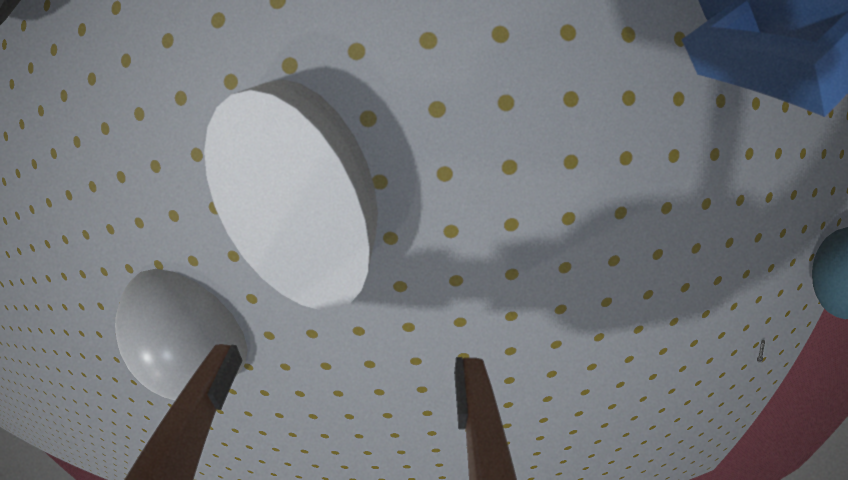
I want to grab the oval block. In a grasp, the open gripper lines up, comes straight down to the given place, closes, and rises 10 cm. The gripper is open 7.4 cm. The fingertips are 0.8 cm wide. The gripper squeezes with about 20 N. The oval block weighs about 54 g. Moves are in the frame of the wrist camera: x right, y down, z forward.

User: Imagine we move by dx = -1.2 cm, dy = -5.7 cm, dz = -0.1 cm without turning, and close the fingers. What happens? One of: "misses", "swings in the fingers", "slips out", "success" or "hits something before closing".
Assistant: success

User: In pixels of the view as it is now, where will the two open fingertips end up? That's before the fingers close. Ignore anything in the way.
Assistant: [205, 188] and [416, 185]

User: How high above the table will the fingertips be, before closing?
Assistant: 0.7 cm

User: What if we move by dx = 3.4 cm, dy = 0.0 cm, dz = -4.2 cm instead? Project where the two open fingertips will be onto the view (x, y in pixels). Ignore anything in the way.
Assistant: [288, 414] and [608, 410]

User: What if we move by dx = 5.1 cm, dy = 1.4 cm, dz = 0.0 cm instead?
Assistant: [384, 400] and [595, 392]

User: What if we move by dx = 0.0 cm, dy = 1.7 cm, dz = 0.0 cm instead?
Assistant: [245, 395] and [453, 409]
